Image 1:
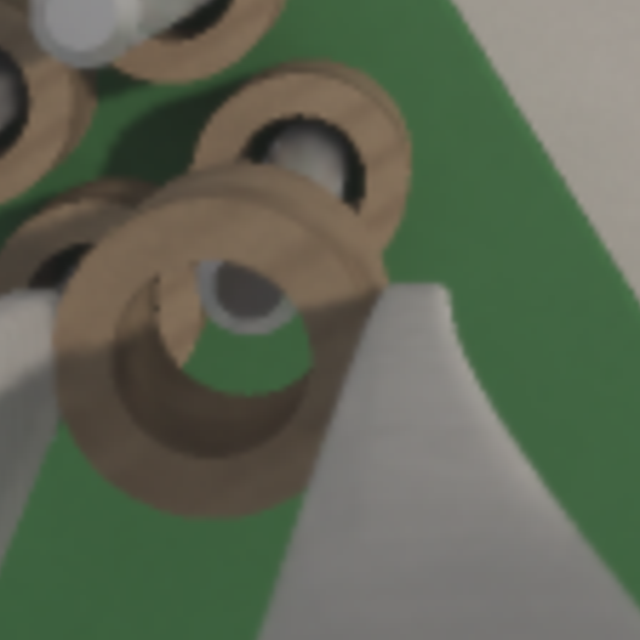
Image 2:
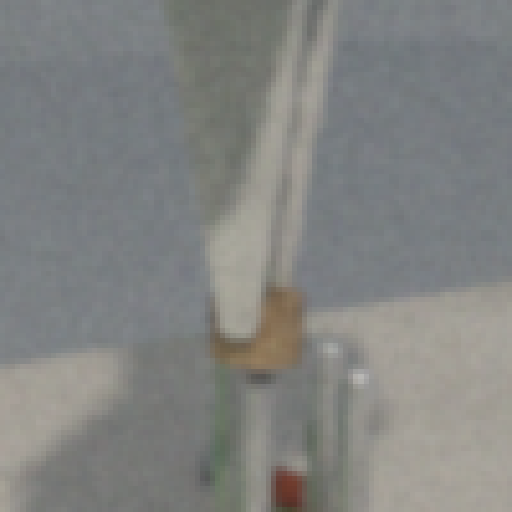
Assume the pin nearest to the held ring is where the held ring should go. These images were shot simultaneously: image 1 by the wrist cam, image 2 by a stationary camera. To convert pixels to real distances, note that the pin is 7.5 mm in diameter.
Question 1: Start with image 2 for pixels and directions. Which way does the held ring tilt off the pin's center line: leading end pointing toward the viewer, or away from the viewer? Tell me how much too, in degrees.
toward, 3 degrees
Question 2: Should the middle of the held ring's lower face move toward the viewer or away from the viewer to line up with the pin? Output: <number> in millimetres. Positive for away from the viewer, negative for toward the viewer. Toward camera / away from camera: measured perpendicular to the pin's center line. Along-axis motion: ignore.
0
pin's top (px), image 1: (249, 284)
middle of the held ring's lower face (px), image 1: (245, 305)
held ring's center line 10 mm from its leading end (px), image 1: (220, 343)
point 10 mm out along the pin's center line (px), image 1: (233, 318)
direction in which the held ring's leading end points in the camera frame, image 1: [0.04, 0.00, 1.00]
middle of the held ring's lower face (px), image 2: (255, 358)
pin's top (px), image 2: (258, 373)
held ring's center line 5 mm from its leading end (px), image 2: (256, 334)
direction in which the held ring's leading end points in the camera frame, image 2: [-0.06, 0.94, 0.32]
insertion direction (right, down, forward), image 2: [-0.05, 0.93, 0.37]
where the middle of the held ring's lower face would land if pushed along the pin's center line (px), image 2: (255, 373)
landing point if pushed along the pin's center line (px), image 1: (250, 295)
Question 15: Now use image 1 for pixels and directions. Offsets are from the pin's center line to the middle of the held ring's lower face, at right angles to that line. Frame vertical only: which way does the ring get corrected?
Toward the top
